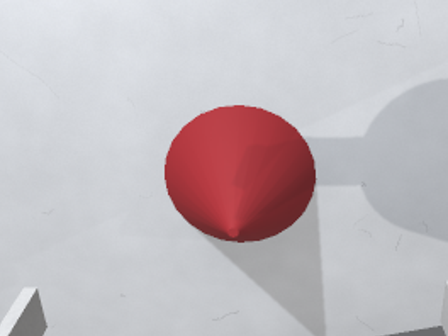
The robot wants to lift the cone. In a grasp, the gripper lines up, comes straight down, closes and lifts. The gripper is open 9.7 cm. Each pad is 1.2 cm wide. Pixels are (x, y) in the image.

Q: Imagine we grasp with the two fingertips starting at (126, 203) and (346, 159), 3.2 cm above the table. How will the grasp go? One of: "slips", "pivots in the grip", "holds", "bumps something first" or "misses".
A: slips
